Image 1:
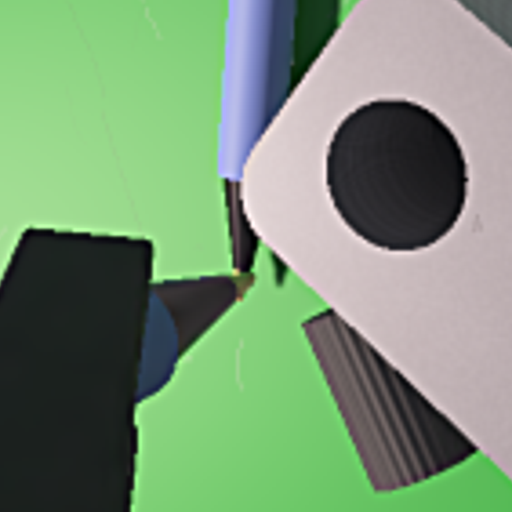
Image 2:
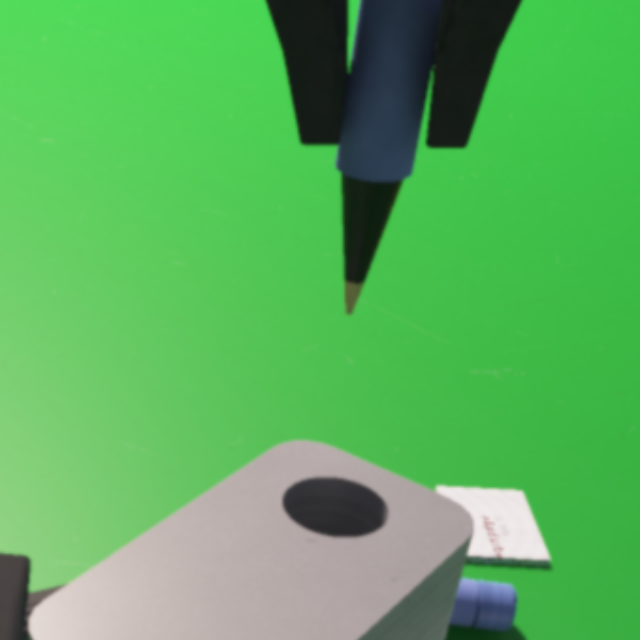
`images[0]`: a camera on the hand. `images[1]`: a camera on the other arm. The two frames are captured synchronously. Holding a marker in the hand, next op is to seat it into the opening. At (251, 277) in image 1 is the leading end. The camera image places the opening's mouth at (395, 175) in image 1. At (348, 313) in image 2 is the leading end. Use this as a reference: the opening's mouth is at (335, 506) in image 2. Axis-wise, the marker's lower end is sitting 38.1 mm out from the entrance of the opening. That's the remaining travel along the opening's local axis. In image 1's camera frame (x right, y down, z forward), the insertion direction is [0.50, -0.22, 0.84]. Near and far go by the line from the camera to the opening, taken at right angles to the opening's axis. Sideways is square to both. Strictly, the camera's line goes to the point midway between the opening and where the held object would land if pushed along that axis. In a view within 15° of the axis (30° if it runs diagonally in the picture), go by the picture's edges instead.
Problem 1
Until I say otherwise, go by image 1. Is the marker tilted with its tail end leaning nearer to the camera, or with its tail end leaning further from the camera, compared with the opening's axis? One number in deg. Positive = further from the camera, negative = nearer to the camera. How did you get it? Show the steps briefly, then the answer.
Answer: If it were straight, the marker would be seen about 33° from end-on
It's seen about 33° from end-on
Its tail end leans 33 - 33 = 0°
=> 0

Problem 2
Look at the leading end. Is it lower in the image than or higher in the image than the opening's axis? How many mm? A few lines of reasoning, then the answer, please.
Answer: Leading end at (251, 277), opening at (395, 175)
Gap along the axis ≈ 38.1 mm
Pushed straight in, it lands at (401, 204)
Its miss has a component of 28.8 px toward the bottom of the picture
Scale that way ≈ 8.09 px/mm
Offset = 28.8 / 8.09 = 3.6 mm
=> lower, 3.6 mm

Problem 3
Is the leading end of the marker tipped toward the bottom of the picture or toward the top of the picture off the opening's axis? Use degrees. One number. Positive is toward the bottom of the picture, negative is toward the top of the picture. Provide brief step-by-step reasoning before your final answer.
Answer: Leading end at (251, 277)
10 mm back along its center line: (201, 301)
If it were straight, that would be at (201, 301)
The difference has a component of 0.3 px toward the top of the picture
At about 10.33 px/mm, that's 0.3 / 10.33 = 0.0 mm
Its tail end leans asin(0.0 / 10) = 0° that way
=> 0
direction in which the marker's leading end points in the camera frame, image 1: [0.50, -0.22, 0.84]
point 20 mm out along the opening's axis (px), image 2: (352, 410)
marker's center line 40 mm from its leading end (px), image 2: (394, 48)
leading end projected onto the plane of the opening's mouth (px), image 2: (315, 507)

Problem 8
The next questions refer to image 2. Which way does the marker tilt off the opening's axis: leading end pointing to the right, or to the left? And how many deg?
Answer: 0°

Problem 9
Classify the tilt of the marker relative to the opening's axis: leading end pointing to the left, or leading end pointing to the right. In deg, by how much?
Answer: 0°

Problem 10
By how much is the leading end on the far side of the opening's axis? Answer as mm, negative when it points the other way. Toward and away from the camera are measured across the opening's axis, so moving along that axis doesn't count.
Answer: -1.5

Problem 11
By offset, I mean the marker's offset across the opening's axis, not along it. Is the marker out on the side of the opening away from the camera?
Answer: No
